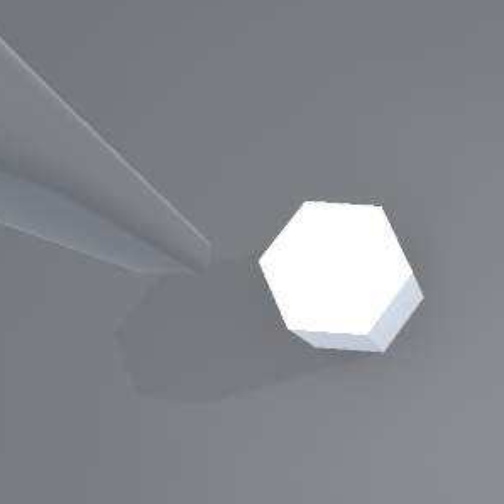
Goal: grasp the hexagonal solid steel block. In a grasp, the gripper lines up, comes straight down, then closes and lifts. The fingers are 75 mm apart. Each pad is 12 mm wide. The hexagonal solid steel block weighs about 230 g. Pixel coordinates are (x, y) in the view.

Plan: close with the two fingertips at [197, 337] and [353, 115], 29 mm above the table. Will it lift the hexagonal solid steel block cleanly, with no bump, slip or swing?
No.
